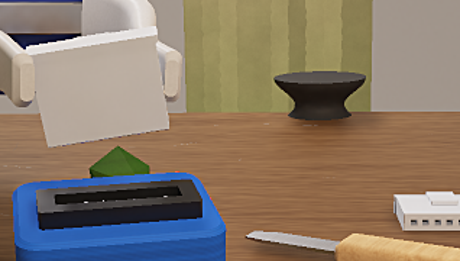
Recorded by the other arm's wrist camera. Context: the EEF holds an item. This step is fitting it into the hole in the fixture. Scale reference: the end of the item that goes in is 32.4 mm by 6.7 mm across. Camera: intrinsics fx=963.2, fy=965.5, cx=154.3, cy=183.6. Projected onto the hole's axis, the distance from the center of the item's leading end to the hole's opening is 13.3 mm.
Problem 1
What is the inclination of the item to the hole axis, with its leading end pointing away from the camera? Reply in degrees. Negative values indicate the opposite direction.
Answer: 6

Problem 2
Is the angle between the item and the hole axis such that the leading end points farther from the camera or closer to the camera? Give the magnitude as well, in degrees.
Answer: farther, 6 degrees

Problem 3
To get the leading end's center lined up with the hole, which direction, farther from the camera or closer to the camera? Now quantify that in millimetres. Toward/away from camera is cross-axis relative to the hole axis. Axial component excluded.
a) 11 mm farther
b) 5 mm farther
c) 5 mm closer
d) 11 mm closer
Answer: d

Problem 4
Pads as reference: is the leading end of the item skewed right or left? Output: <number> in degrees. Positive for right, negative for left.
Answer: 14

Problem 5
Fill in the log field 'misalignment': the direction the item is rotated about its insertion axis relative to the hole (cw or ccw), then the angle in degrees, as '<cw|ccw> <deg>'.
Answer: cw 8

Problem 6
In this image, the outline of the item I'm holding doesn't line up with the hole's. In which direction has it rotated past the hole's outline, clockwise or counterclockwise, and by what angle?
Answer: Clockwise, 8°.

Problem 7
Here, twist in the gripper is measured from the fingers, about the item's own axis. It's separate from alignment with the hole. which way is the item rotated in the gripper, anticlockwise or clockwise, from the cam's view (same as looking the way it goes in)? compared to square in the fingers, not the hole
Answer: clockwise

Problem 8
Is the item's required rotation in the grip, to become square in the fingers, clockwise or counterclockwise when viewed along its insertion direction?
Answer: Counterclockwise

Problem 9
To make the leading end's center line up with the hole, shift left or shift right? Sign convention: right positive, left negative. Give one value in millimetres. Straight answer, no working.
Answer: 2

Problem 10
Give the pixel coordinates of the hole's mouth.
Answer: (117, 195)

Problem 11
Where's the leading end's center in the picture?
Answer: (109, 133)

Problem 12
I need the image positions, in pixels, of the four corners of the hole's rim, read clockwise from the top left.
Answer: (53, 194), (177, 185), (182, 195), (55, 204)

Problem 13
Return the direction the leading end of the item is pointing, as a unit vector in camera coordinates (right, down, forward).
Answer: [0.16, 0.88, 0.46]

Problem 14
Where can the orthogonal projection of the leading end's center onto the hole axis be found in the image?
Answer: (116, 146)

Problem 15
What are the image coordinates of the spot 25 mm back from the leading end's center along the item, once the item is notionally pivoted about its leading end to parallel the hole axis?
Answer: (105, 40)

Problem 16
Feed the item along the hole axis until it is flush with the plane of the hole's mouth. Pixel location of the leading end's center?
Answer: (110, 180)
